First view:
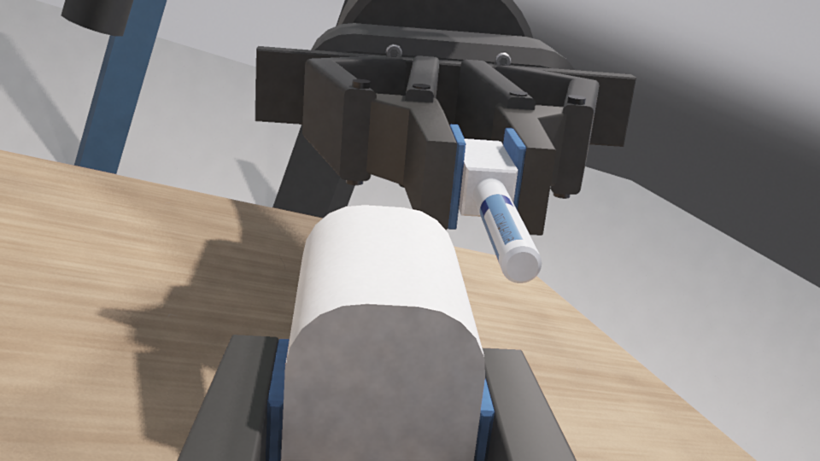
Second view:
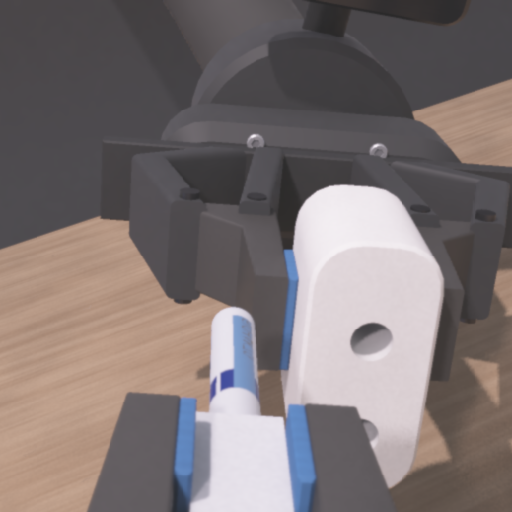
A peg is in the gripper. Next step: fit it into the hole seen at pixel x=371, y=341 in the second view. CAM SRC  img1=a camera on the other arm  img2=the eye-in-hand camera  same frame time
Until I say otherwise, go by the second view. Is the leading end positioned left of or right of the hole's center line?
left
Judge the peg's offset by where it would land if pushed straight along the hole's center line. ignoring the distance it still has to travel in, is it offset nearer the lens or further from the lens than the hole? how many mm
nearer the lens, 12 mm
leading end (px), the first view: (522, 266)
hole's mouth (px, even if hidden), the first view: (373, 314)
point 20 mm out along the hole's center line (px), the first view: (371, 263)
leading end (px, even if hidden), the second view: (232, 325)
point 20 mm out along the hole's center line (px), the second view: (390, 398)
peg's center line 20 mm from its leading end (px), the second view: (234, 383)
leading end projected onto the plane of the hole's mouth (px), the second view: (232, 302)
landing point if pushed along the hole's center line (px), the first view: (533, 290)
